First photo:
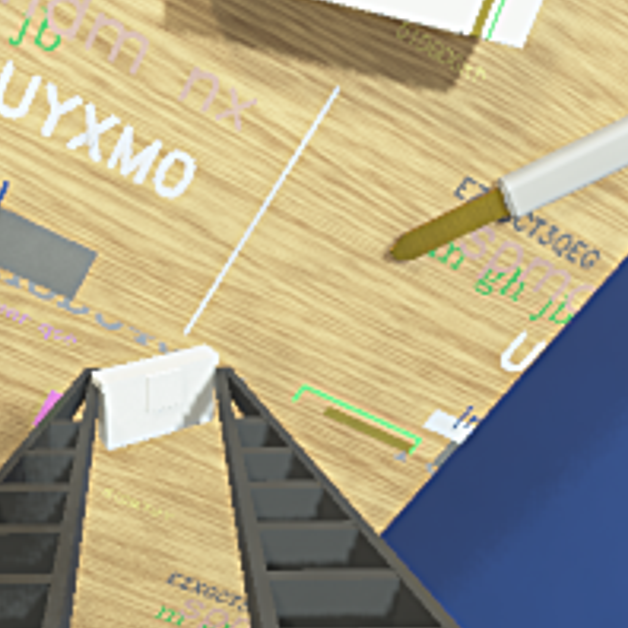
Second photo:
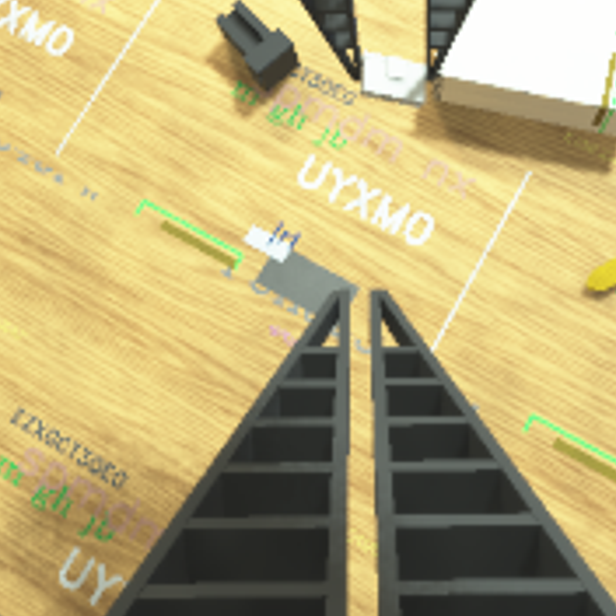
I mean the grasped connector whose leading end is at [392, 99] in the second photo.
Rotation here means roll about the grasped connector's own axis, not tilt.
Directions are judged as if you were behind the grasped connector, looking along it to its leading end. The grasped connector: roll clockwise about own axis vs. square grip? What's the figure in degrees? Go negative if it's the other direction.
-26
